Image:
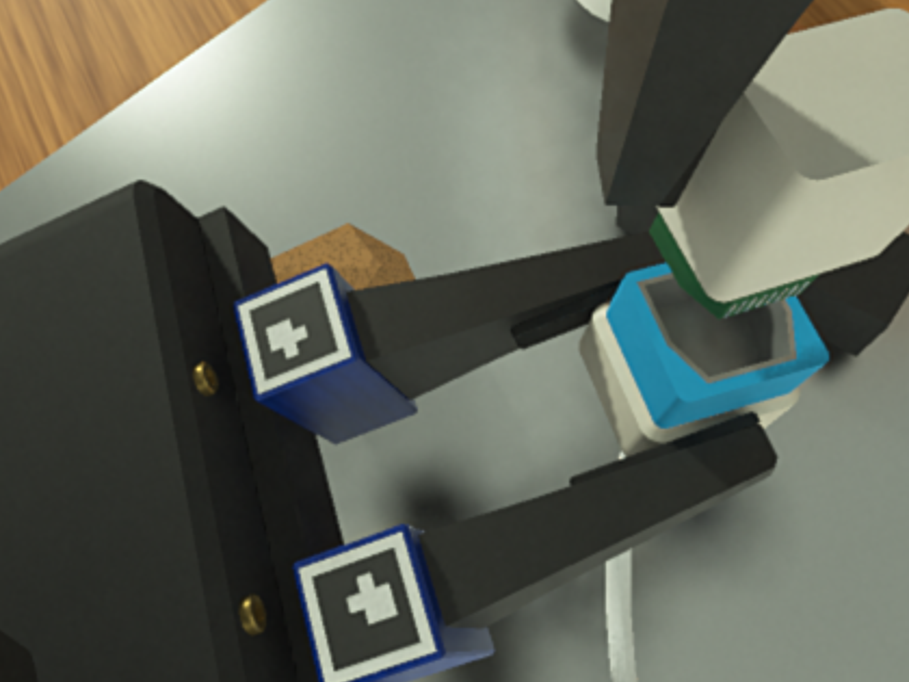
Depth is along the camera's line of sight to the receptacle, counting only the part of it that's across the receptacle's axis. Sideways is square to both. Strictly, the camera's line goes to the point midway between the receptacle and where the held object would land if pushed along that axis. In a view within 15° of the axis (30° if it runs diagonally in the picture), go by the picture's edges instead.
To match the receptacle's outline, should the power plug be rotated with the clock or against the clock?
with

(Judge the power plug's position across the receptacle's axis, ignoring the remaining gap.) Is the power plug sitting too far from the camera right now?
Yes

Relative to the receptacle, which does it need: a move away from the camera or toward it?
toward

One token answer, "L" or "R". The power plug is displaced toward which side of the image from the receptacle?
L
